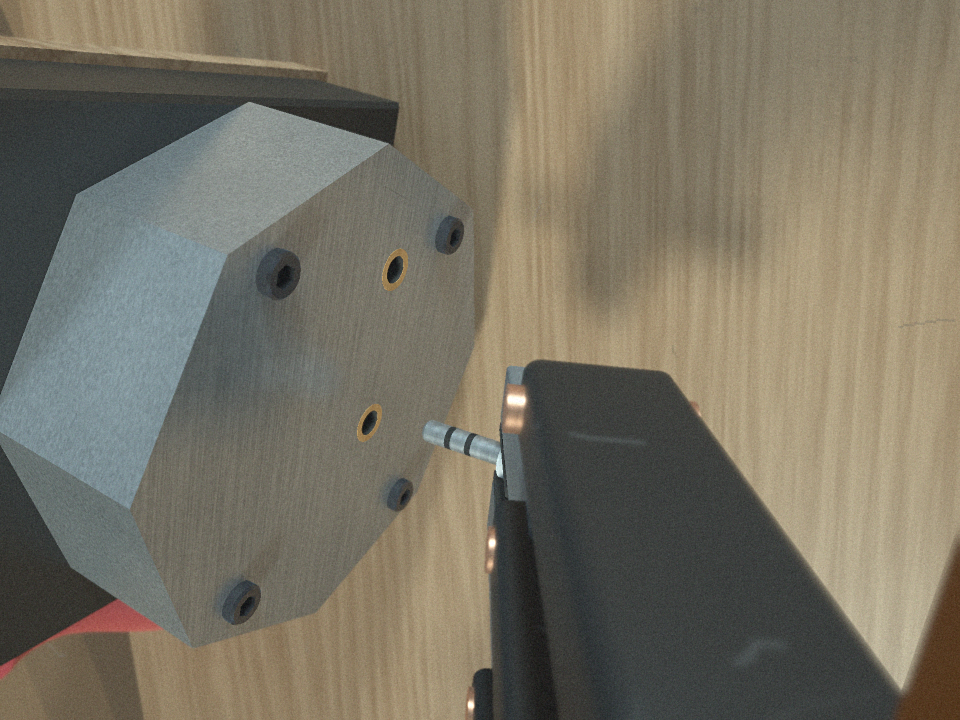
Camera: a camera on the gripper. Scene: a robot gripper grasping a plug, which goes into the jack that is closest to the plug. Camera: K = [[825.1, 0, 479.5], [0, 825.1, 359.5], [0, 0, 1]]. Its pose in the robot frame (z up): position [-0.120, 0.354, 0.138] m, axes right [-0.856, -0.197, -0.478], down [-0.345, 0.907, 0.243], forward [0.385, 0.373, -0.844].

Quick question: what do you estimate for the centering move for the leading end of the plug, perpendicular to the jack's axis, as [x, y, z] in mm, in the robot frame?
[0.0, 2.3, 1.5]
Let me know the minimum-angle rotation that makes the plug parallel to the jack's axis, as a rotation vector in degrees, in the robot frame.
[0, 1, -6]
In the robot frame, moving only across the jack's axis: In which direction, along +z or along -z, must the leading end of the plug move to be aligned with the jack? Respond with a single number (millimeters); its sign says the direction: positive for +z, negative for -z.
1.5
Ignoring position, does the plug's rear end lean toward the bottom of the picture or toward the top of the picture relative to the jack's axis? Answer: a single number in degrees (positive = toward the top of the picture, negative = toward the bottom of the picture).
5
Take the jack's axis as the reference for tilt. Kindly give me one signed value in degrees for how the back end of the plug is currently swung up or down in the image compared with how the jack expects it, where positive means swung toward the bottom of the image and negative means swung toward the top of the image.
-5°
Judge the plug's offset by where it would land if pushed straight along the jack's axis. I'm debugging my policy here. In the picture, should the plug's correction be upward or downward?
Downward
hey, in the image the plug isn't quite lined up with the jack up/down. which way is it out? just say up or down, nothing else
up
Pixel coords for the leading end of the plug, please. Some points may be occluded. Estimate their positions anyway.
(426, 429)
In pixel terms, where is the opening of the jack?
(369, 422)
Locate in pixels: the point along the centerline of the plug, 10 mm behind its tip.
(482, 448)
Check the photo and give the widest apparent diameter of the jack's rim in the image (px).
27
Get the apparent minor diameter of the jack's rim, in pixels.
13
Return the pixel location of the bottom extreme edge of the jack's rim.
(363, 435)
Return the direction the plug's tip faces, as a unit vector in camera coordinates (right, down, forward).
[-0.88, -0.25, 0.41]
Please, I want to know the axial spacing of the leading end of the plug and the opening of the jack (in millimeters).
9.4
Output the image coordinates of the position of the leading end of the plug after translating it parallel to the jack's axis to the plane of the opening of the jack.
(377, 407)
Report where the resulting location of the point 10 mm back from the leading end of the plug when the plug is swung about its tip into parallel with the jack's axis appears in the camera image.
(481, 454)
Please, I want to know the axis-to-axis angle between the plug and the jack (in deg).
6
